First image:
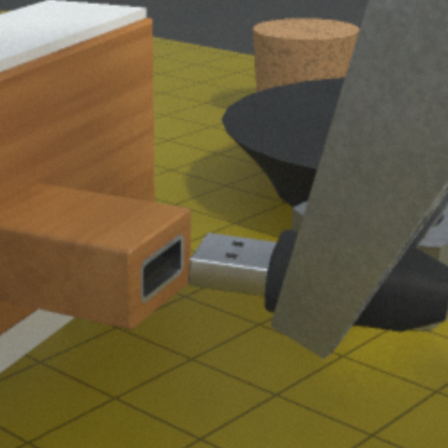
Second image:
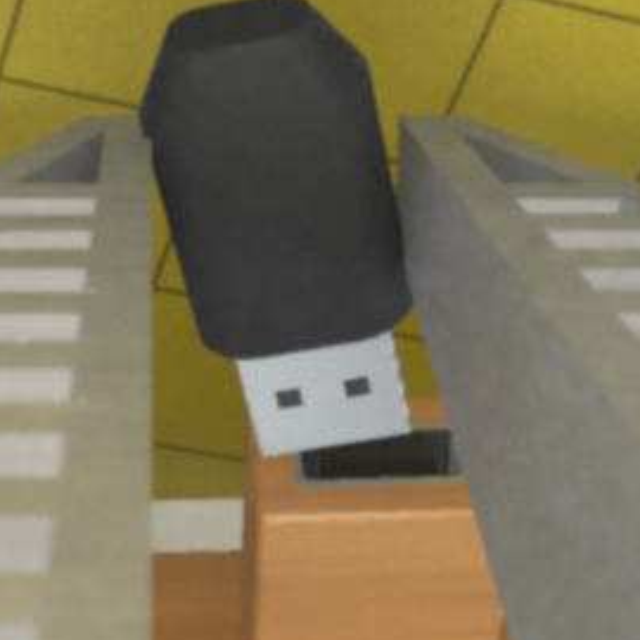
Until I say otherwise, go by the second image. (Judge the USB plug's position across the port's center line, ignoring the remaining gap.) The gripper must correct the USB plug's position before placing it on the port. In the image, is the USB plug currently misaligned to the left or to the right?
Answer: To the left
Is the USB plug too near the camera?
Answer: Yes
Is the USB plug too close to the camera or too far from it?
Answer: Too close
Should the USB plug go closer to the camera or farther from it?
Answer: Farther
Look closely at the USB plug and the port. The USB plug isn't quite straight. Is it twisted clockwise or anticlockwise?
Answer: clockwise
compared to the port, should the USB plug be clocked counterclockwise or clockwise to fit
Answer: counterclockwise
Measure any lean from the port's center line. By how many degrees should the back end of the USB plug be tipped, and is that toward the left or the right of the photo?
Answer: 13°, toward the right.
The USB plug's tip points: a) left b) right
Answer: b
